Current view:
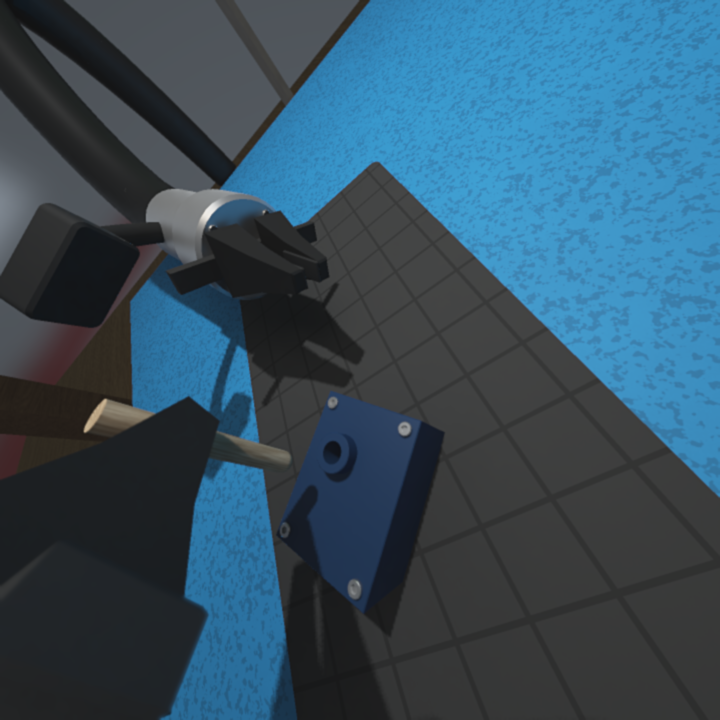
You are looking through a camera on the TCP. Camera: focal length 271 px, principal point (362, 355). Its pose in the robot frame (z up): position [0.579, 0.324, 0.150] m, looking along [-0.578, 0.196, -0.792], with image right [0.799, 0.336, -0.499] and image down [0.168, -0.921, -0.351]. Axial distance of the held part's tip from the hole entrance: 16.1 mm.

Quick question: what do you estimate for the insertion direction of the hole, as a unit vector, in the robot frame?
[0.00, 0.00, -1.00]
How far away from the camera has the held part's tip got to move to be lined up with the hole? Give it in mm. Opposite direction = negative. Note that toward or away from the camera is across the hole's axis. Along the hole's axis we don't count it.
-9.2
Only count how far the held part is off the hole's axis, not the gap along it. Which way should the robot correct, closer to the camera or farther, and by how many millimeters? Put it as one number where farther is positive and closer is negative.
-9.2 mm
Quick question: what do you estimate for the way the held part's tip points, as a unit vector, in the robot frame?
[0.12, -0.10, -0.99]
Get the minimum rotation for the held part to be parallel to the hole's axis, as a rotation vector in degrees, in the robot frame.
[6, 7, 0]
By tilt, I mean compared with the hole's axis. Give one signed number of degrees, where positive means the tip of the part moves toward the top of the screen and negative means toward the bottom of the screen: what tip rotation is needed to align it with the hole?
8
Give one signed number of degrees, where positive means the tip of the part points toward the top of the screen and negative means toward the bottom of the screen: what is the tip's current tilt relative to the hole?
-8
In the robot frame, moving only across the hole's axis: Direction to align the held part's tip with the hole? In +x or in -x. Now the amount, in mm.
7.0 mm +x
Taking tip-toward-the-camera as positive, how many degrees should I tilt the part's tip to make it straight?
-5 degrees
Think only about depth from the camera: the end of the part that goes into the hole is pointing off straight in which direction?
Toward the camera
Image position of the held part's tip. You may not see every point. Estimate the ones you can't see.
(289, 463)
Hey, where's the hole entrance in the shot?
(332, 452)
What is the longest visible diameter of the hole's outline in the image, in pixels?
24
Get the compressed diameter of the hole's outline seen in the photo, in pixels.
18
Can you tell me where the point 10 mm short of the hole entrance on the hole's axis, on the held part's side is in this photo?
(318, 450)
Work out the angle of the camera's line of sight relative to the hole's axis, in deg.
36
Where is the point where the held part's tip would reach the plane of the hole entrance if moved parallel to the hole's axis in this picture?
(314, 464)
